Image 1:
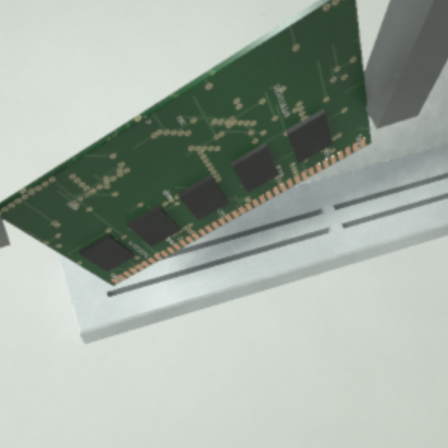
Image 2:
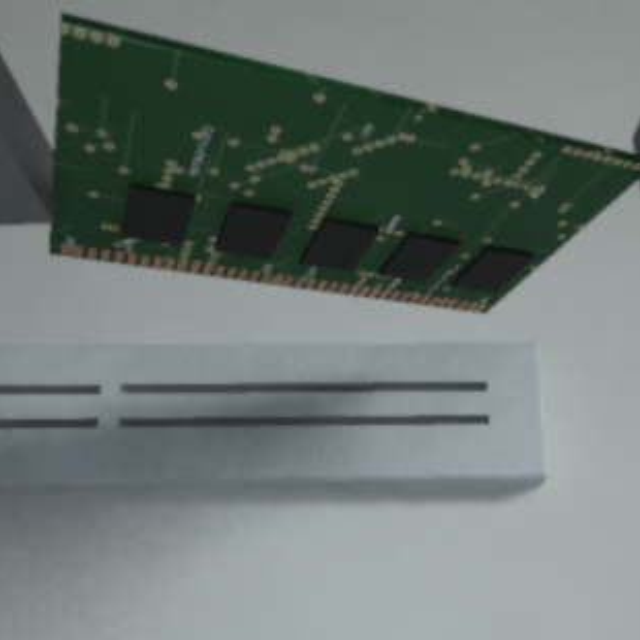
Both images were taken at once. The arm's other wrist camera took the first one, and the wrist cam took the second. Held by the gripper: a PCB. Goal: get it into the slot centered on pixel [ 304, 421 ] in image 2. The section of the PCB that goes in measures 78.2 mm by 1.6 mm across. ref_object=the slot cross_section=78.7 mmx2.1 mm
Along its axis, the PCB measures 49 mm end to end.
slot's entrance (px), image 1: (214, 242)
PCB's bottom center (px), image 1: (233, 217)
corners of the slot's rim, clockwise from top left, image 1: (103, 270), (318, 209), (321, 214), (105, 276)
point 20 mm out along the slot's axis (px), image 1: (215, 206)
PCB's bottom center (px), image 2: (290, 283)
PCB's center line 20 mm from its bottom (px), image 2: (327, 223)
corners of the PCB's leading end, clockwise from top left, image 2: (61, 247), (476, 305), (476, 313), (60, 256)
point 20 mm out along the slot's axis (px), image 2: (297, 387)
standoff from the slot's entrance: 34.6 mm
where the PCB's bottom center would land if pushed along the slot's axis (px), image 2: (303, 360)
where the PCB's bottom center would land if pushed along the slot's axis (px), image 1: (228, 277)

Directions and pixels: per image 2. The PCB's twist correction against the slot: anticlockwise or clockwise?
The twist correction is clockwise.

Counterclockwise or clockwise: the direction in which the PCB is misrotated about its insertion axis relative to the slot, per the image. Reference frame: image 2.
counterclockwise

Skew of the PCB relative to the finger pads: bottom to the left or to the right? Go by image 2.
left

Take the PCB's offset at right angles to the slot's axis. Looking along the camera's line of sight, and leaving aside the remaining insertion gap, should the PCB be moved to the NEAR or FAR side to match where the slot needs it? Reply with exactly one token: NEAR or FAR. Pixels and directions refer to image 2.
NEAR

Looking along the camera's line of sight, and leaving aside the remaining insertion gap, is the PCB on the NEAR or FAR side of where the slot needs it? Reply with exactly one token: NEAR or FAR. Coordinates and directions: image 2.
FAR

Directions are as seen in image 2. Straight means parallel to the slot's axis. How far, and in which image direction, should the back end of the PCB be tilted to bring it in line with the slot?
21° to the left

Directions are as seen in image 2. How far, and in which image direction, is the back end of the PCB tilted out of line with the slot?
21° to the right

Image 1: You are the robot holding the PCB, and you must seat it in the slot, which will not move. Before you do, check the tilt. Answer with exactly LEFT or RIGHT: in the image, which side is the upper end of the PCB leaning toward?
LEFT

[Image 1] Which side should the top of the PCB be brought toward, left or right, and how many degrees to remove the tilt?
Right, 19°
